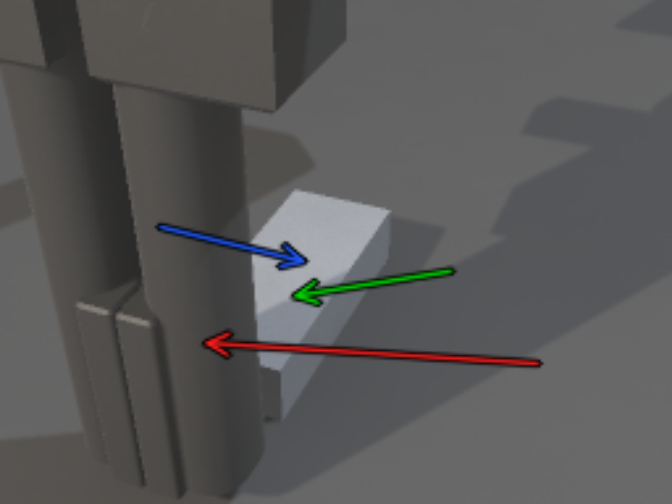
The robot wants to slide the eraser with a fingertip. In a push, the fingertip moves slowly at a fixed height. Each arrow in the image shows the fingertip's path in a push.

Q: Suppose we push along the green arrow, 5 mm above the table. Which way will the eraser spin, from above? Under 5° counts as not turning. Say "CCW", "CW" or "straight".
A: CCW
